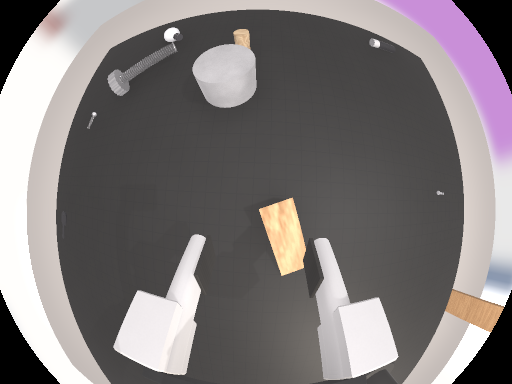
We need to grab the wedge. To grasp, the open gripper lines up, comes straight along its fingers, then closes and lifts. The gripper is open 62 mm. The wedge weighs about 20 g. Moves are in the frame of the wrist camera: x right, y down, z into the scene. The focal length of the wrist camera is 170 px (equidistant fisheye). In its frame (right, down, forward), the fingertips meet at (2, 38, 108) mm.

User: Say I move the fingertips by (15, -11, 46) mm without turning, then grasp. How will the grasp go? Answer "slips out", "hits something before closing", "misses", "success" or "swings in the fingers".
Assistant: success

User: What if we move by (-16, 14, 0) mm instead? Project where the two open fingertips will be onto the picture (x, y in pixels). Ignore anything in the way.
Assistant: (193, 263) and (282, 268)

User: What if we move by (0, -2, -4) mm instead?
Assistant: (212, 245) and (307, 247)

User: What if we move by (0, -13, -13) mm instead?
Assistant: (207, 232) and (312, 235)

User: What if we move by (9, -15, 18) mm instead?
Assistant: (230, 220) and (311, 222)

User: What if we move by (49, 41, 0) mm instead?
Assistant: (283, 297) and (356, 289)

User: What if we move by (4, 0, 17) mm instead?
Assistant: (224, 240) and (304, 242)

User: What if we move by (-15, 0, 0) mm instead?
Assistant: (193, 245) and (284, 250)
